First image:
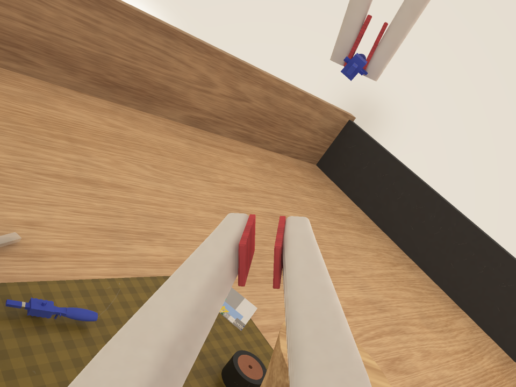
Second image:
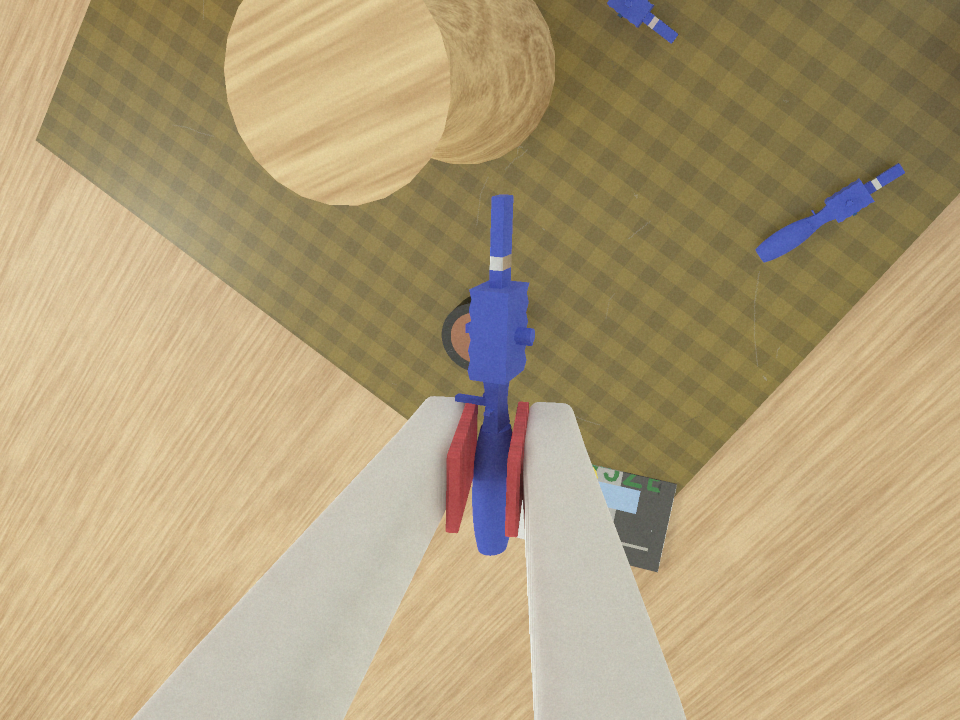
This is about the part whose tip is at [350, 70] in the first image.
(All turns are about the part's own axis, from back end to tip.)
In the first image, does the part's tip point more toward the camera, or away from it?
Toward
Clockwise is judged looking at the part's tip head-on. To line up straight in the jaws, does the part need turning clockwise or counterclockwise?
Counterclockwise
